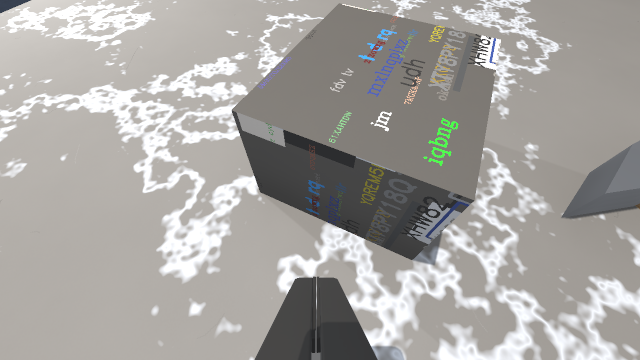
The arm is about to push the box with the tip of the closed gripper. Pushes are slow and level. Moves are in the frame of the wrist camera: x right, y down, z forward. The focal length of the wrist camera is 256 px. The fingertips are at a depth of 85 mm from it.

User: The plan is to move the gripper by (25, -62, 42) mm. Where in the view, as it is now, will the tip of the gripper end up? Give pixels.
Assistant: (368, 123)

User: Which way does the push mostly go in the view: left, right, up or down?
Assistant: up

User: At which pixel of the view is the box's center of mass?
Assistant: (372, 121)

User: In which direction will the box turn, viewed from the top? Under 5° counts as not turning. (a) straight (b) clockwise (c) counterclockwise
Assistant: a

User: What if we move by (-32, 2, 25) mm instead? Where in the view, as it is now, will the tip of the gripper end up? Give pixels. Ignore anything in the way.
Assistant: (242, 264)

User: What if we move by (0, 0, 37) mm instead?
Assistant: (317, 251)

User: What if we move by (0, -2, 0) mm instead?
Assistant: (316, 277)
